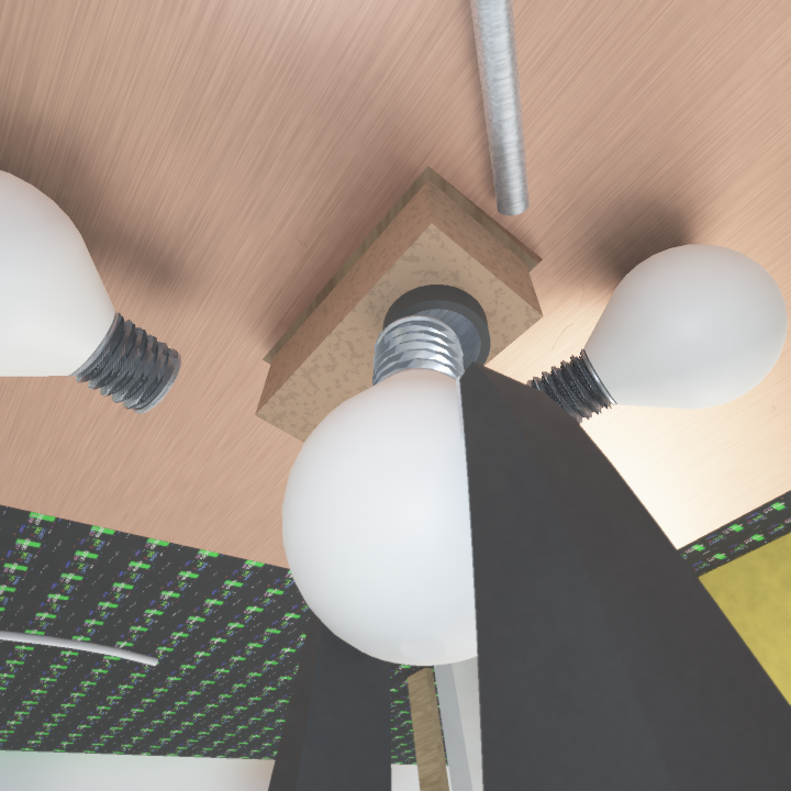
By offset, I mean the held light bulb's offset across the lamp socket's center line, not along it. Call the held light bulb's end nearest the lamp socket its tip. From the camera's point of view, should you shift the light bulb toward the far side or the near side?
The far side
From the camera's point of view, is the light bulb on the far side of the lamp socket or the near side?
The near side
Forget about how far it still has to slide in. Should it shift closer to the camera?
No
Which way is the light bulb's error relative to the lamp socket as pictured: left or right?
Left
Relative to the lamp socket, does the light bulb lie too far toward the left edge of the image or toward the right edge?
It lies too far toward the left edge.
